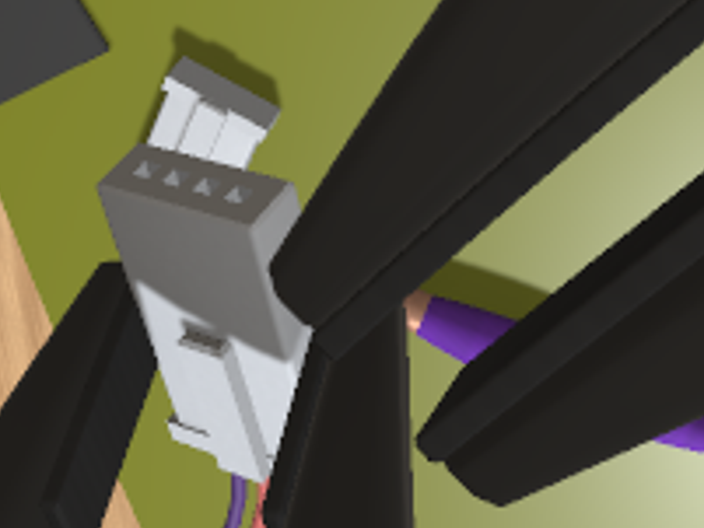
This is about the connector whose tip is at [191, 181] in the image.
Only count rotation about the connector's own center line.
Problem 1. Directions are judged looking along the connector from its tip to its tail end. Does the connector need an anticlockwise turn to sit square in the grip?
yes
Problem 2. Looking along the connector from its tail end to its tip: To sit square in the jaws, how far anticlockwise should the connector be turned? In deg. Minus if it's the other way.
-20
